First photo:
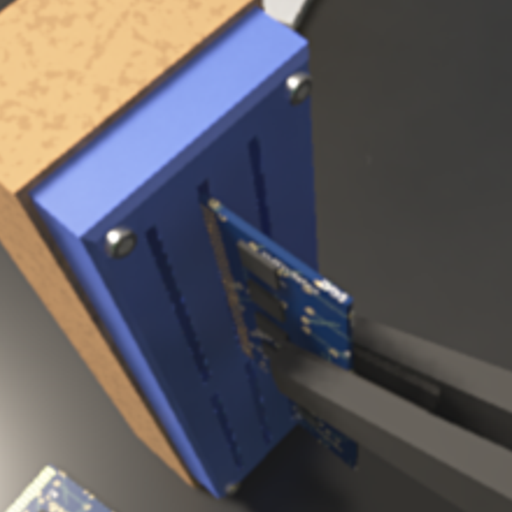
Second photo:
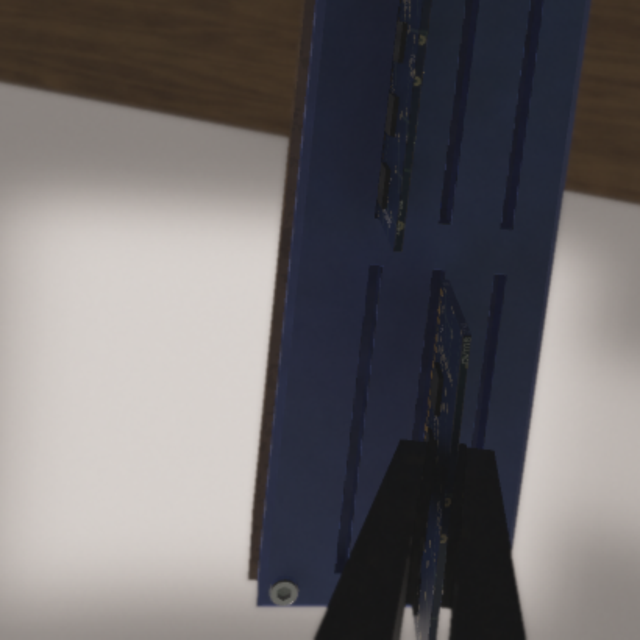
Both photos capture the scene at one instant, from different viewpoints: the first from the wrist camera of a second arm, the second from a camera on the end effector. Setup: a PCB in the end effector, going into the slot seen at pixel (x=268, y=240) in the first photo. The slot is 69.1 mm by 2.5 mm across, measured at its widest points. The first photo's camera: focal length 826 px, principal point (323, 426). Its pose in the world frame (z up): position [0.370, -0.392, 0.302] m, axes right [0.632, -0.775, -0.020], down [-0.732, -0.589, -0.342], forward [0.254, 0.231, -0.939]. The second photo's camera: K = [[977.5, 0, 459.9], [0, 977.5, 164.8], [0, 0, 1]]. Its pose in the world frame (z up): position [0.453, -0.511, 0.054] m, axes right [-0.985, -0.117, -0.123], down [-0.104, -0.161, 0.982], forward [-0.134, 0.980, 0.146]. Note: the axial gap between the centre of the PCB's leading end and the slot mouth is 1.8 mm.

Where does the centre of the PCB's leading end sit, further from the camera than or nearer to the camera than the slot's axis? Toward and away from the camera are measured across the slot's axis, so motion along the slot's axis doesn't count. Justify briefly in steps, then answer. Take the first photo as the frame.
The first photo: leading end at (226, 286), slot at (268, 240)
The second photo: leading end at (428, 433), slot at (357, 423)
Let g be the gap along the axis, d the offset away from the first photo's camera, and s the offset downward in the first photo
s ≈ 13.8 mm
In the first photo it looks -1.2 mm out along the axis: 0.9 g + 0.43 d - 0.02 s = -1.2
In the second photo it looks 5.2 mm out along the axis: 0.42 g - 0.91 d - 0.07 s = 5.2
Solving: g = 1.8 mm, d = -5.9 mm
So: nearer

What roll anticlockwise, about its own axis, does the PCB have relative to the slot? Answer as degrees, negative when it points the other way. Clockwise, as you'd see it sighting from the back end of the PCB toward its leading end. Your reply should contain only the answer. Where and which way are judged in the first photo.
1

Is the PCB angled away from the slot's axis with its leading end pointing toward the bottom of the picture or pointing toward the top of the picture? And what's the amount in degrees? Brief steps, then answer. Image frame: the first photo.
Leading end at (226, 286)
20 mm back along its center line: (295, 337)
If it were straight, that would be at (292, 341)
The difference has a component of 4.6 px toward the top of the picture
At about 4.65 px/mm, that's 4.6 / 4.65 = 1.0 mm
Its back end leans asin(1.0 / 20) = 3° that way, so its leading end points toward the bottom of the picture
So: 3° down

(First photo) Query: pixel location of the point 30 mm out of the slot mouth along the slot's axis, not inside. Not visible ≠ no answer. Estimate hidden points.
(367, 319)

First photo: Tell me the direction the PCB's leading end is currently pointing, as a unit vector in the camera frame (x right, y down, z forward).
[-0.77, -0.59, 0.23]

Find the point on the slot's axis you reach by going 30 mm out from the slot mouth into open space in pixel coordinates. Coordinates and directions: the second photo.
(370, 492)

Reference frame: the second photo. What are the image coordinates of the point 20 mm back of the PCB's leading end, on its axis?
(437, 478)

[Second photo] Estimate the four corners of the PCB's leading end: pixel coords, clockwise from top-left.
(440, 285), (448, 285), (416, 575), (409, 574)

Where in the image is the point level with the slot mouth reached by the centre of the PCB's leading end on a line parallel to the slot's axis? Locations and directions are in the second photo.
(427, 430)

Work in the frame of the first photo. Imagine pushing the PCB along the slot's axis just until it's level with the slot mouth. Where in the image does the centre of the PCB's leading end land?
(220, 281)
